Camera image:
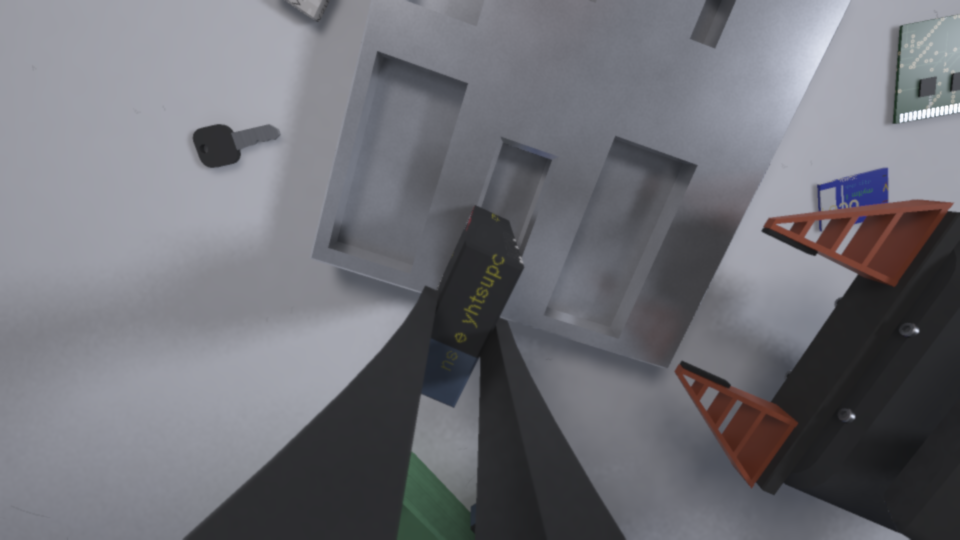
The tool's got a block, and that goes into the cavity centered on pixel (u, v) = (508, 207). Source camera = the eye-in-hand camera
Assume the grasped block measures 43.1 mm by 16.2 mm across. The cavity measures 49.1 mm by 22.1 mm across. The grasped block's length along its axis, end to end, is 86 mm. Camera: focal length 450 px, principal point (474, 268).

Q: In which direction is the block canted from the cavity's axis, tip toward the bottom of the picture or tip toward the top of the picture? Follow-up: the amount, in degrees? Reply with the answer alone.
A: down, 2°
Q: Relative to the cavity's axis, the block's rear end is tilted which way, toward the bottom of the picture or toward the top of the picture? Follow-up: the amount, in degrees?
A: up, 2°
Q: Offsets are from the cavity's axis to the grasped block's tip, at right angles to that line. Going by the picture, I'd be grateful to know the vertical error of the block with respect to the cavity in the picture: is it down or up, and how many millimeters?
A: Down, 22 mm
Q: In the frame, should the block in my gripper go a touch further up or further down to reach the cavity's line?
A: up
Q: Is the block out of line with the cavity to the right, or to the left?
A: left
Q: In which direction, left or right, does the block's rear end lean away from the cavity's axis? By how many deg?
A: left, 2°
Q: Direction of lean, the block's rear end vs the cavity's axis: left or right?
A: left
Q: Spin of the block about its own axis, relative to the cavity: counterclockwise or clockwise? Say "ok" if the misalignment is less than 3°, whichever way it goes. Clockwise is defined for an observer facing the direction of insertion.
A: clockwise
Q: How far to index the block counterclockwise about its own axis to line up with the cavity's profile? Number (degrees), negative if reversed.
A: 6
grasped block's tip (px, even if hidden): (471, 256)
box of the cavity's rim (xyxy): [466, 142, 553, 267]
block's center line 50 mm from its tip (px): (465, 289)
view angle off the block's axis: 13°
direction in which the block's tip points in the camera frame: [0.03, -0.24, 0.97]
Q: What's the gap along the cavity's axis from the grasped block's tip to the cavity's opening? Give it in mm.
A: Can't tell exactly when looking along the axis: about 0 to 11 mm. A look from the side would settle it.
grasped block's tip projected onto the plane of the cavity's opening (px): (471, 256)
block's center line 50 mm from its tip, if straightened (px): (470, 294)
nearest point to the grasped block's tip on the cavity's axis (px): (508, 207)
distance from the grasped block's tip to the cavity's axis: 27 mm
